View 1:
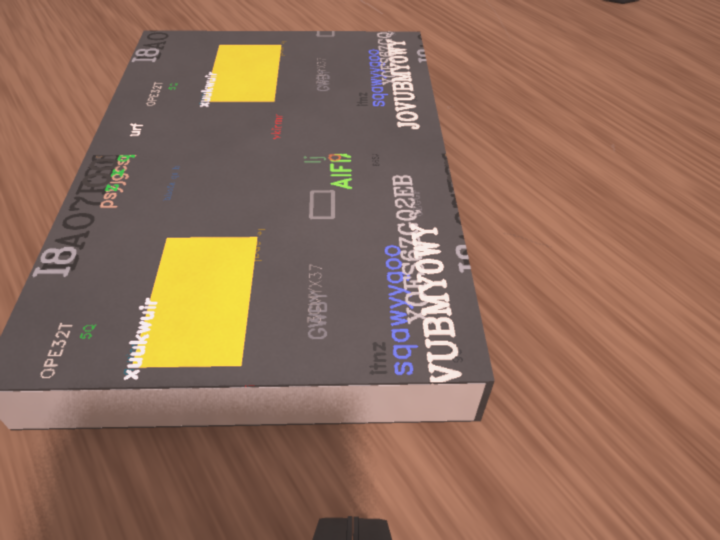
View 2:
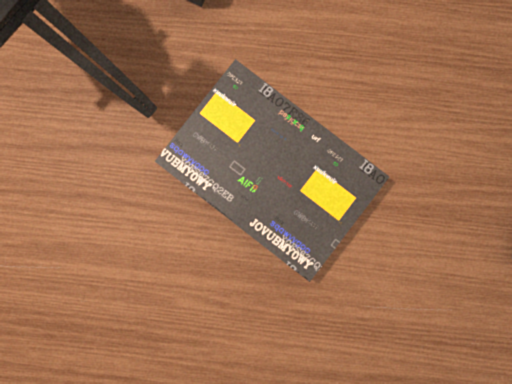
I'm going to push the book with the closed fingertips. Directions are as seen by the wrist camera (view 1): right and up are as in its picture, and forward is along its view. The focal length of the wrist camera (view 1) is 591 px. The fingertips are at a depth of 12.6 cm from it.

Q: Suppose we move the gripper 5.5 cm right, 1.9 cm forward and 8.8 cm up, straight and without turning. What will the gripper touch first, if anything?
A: Nothing

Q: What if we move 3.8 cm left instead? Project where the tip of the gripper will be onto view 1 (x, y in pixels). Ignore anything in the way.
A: (173, 525)

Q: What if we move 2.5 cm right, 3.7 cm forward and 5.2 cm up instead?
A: (446, 282)

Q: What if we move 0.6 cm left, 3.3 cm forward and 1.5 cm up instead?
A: (330, 417)
